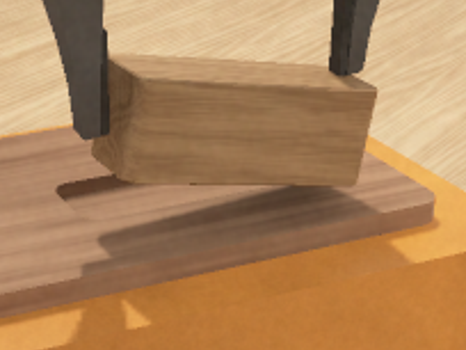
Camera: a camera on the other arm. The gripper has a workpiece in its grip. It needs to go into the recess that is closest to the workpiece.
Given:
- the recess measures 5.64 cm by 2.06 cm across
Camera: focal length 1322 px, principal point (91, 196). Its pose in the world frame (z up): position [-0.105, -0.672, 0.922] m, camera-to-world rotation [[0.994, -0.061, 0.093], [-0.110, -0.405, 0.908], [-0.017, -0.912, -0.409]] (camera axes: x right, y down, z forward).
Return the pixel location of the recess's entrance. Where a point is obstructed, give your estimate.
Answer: (186, 180)
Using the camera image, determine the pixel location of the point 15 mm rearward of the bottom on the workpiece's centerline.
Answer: (239, 99)
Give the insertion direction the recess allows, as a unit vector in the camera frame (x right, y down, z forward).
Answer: [0.02, 0.91, 0.41]
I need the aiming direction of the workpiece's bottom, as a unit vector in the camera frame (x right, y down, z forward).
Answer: [-0.15, 0.94, 0.32]
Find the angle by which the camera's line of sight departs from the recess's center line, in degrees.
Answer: 67
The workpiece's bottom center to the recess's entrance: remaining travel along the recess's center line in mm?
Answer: 9.7 mm
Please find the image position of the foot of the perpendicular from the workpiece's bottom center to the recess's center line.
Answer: (187, 139)
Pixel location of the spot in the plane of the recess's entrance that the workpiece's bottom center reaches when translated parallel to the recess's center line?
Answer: (224, 212)
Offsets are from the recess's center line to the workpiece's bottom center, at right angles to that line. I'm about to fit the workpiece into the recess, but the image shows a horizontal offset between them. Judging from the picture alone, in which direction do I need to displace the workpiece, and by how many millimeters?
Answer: Left, 8.2 mm.
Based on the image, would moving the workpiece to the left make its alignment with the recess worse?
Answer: No
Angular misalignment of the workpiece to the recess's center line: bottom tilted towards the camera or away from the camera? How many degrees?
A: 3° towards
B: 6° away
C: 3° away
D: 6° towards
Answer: D
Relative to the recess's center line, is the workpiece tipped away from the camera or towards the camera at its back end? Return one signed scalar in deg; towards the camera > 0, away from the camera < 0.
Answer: -6
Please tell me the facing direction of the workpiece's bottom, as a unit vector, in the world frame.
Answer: [-0.18, -0.08, -0.98]
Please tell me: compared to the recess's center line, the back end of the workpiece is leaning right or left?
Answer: right
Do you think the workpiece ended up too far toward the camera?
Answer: Yes
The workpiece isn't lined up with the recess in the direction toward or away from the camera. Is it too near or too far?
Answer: Too near
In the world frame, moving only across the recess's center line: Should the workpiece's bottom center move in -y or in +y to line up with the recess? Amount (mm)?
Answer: 17.5 mm +y
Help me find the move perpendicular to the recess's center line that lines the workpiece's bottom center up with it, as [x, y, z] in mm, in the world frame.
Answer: [-4.9, 17.5, 0.0]
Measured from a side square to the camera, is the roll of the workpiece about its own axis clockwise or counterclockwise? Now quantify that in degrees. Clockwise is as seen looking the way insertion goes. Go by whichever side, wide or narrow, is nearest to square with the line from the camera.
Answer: 32° counterclockwise
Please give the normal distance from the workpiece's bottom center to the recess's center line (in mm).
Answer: 18.1
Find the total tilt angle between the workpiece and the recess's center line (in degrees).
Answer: 11
